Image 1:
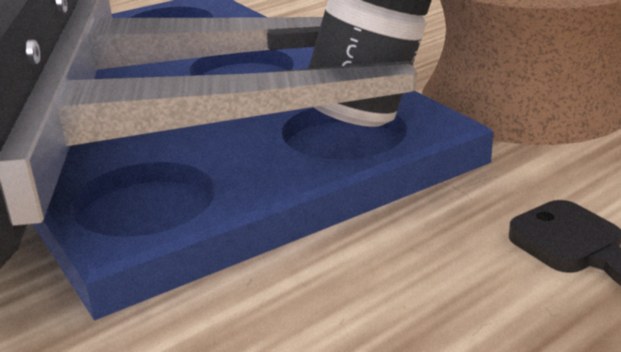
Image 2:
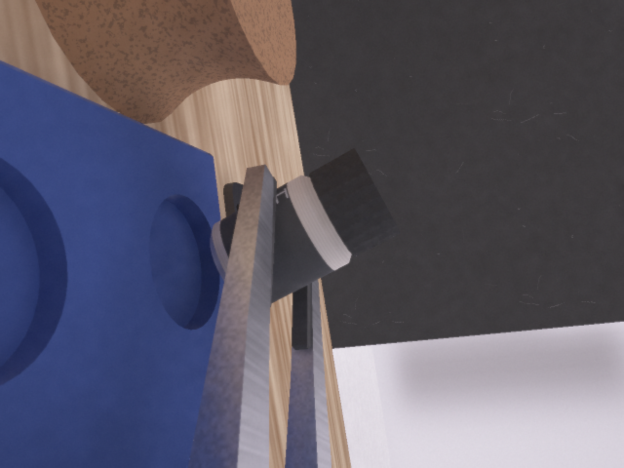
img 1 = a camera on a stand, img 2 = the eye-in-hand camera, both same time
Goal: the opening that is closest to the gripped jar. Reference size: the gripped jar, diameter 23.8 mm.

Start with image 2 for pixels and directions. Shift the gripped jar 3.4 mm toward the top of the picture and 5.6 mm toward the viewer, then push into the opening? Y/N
No. Tilt the gripped jar's rear end 19 deg toward the bottom of the picture and 5 deg toward the viewer, pivoting on its leading end. Then make that move, and slide it straight in.
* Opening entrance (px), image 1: (344, 129)
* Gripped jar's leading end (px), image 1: (346, 110)
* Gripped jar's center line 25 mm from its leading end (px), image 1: (377, 11)
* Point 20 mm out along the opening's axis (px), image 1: (342, 56)
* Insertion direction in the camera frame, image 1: [0.04, 0.87, 0.50]
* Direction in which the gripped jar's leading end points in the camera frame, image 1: [-0.27, 0.89, 0.36]
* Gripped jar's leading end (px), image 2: (233, 269)
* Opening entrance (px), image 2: (189, 261)
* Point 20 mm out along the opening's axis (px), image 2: (267, 249)
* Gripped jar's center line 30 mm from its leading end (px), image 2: (340, 210)
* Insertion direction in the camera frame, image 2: [-0.96, 0.15, 0.25]
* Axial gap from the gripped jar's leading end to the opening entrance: 8.5 mm
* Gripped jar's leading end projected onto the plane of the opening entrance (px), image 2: (202, 273)
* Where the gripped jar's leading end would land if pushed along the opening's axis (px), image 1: (347, 140)
